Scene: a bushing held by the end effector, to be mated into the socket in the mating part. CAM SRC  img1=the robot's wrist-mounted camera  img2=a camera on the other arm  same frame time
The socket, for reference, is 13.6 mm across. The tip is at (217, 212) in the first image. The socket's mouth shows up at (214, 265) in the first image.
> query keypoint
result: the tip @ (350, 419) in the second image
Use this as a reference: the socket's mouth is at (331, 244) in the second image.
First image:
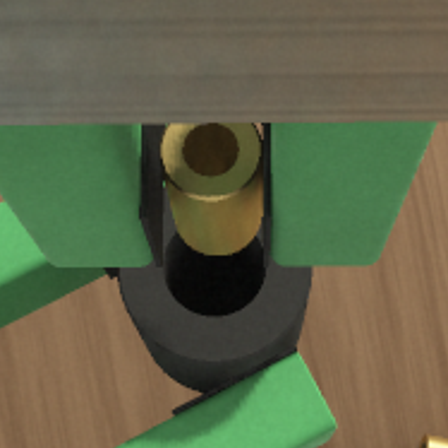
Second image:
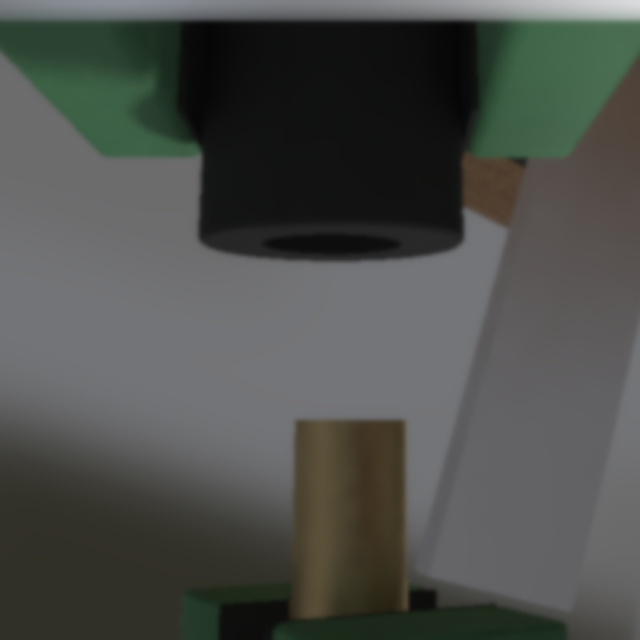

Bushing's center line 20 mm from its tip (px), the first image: (211, 159)
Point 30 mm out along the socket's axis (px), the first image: (205, 200)
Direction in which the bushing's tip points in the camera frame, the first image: [0.03, 0.32, 0.95]
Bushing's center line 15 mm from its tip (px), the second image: (349, 595)
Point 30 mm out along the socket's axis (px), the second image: (327, 584)
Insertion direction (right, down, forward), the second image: [0.00, -0.95, 0.31]
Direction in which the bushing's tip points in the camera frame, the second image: [0.00, -0.95, 0.31]
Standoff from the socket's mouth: 16 mm
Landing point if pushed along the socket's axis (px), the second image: (351, 247)
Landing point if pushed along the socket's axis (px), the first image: (221, 245)
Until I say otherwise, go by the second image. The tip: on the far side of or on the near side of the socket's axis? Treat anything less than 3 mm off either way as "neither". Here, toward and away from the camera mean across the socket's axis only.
neither
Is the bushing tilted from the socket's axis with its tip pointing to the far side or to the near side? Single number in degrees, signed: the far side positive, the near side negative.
0
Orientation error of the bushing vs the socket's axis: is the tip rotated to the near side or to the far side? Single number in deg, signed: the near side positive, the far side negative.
0
